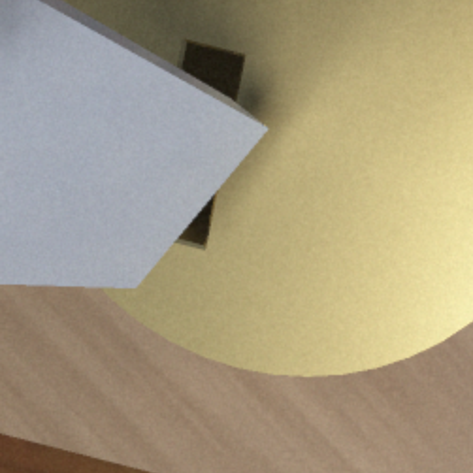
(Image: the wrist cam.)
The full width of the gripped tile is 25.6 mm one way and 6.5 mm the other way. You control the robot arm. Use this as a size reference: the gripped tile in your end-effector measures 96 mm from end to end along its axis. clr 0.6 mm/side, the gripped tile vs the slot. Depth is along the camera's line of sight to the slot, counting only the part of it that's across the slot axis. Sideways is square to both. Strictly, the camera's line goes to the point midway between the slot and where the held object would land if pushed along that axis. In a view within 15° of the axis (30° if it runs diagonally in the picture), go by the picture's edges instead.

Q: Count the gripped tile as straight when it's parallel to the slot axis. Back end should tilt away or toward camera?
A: away
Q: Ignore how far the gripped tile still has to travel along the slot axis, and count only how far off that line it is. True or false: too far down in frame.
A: True
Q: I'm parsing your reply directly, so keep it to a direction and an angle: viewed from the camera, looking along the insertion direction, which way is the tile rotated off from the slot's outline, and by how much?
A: clockwise 23°
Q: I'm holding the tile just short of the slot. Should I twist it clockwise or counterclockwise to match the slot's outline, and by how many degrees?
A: Counterclockwise, 23 degrees.
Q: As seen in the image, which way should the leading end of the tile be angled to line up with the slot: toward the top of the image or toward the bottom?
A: top
